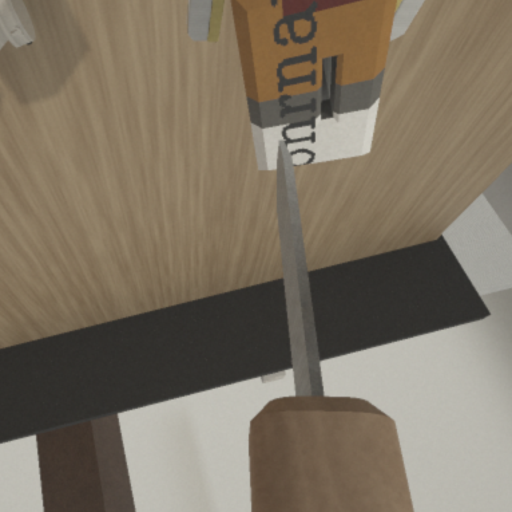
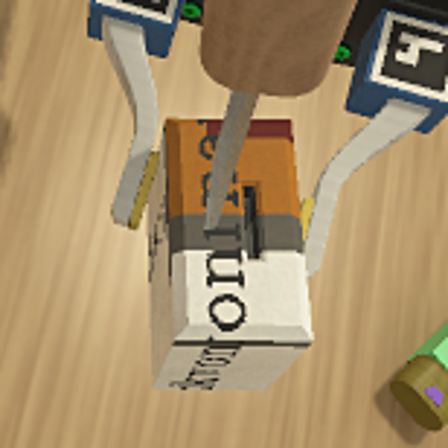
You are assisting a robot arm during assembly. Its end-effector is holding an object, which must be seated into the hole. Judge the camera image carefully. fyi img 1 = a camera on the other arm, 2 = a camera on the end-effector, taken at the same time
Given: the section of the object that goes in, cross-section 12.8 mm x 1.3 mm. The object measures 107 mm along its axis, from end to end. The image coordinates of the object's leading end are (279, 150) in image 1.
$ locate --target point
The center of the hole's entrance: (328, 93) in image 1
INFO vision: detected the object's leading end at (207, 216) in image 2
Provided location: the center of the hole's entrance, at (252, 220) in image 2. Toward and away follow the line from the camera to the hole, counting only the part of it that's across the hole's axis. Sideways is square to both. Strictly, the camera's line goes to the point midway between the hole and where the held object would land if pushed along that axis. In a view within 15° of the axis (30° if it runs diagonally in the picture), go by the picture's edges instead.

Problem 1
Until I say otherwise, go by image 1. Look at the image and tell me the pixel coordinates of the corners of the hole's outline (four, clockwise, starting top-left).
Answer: (323, 62), (338, 58), (334, 120), (321, 123)

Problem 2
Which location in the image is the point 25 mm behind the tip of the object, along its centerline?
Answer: (294, 277)

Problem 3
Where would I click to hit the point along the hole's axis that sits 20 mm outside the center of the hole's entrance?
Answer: (347, 192)

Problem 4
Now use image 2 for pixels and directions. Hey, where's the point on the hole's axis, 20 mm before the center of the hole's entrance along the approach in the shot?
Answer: (278, 168)

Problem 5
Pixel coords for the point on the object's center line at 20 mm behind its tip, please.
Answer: (228, 146)

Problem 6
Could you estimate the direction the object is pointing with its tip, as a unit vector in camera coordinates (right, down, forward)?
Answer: [0.00, 0.47, 0.88]

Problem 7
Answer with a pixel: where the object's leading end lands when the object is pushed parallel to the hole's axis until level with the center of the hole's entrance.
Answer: (199, 235)

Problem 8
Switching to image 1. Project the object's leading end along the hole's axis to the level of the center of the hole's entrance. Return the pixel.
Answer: (275, 115)

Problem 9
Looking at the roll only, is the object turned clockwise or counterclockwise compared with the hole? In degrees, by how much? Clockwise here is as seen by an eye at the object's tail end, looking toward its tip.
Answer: 8° clockwise

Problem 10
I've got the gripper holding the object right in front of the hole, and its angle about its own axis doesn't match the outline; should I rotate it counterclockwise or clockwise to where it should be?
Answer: Rotate it 8° counterclockwise.

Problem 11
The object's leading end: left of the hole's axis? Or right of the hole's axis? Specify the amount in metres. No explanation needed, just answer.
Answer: 0.0091 m left

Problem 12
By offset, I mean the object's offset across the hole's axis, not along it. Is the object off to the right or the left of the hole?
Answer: It's off to the left.

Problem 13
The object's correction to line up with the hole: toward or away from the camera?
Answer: Toward

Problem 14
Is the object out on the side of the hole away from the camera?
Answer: Yes

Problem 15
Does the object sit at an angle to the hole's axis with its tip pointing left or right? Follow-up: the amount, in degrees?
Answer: 0°

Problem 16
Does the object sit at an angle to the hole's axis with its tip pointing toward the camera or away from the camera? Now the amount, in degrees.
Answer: 6° away
